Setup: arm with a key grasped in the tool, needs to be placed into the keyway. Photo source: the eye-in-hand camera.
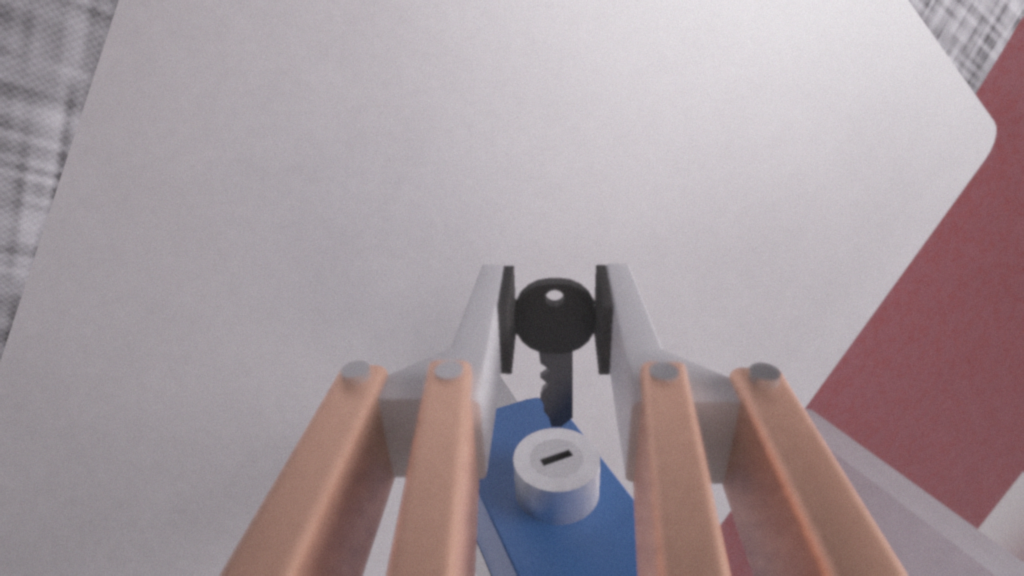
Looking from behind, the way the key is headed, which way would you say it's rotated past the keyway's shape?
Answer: Clockwise.

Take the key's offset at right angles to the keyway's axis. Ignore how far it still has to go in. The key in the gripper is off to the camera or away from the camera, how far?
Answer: To the camera, 1.5 mm.

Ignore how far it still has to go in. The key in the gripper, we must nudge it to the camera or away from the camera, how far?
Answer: Away from the camera, 1.5 mm.

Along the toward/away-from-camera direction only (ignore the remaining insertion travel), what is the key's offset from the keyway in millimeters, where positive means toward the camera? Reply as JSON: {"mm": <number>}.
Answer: {"mm": 1.5}
